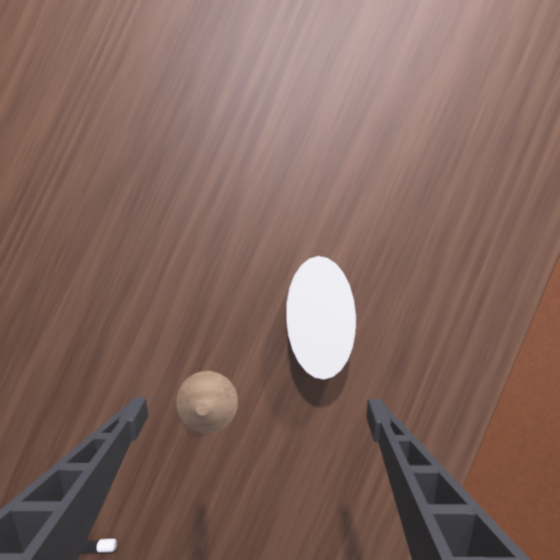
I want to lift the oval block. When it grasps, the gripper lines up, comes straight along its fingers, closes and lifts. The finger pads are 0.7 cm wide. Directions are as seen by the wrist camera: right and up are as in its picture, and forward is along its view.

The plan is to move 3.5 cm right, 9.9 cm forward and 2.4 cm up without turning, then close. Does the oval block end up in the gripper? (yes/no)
yes
